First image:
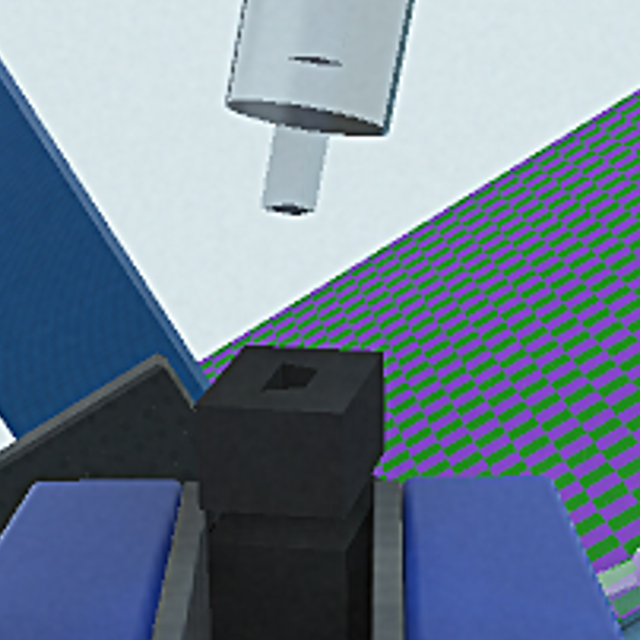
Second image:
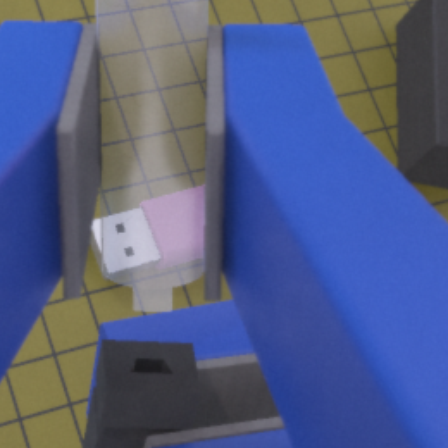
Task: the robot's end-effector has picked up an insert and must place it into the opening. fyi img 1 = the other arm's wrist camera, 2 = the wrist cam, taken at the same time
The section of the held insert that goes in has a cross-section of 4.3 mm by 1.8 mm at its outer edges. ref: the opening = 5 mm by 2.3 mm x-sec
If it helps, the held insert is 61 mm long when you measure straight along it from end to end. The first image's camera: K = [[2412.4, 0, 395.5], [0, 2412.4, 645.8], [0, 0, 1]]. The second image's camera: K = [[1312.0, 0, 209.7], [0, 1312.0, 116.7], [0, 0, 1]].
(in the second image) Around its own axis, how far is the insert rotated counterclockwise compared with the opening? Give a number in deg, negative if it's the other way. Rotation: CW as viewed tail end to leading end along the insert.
-9
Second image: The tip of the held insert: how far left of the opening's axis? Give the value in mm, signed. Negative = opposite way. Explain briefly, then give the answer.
Leading end at (153, 307), opening at (150, 365)
Gap along the axis ≈ 9.0 mm
Pushed straight in, it lands at (140, 366)
Its miss has a component of 9.7 px left
Scale that way ≈ 8.74 px/mm
Offset = 9.7 / 8.74 = 1.1 mm
=> 1.1
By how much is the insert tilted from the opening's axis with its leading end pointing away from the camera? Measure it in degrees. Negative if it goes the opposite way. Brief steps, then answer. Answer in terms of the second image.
If it were straight, the insert would be seen about 49° from end-on
It's seen about 58° from end-on
Its tail end leans 58 - 49 = 9° away from the camera, so its leading end points toward the camera
=> -9
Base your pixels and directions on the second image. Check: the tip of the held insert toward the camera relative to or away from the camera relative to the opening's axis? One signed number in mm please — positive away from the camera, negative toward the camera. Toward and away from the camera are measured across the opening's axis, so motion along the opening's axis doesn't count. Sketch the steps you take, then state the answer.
The second image: leading end at (153, 307), opening at (150, 365)
The first image: leading end at (290, 210), opening at (291, 377)
Let g be the gap along the axis, d the offset away from the second image's camera, and s the offset to the right in the second image
s ≈ -1.1 mm
In the second image it looks 6.3 mm out along the axis: 0.72 g + 0.69 d = 6.3
In the first image it looks 8.9 mm out along the axis: 0.95 g - 0.14 d - 0.27 s = 8.9
Solving: g = 9.0 mm, d = -0.3 mm
=> -0.3
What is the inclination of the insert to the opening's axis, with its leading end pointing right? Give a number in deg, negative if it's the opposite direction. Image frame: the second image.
10
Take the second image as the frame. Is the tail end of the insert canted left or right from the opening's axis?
Left
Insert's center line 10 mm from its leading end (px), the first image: (325, 21)
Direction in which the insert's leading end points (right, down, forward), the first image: [-0.20, 0.93, 0.31]
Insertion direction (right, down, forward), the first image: [0.01, 0.91, 0.41]
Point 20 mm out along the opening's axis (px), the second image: (179, 230)
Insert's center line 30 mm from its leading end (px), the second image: (152, 53)
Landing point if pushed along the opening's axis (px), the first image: (295, 370)
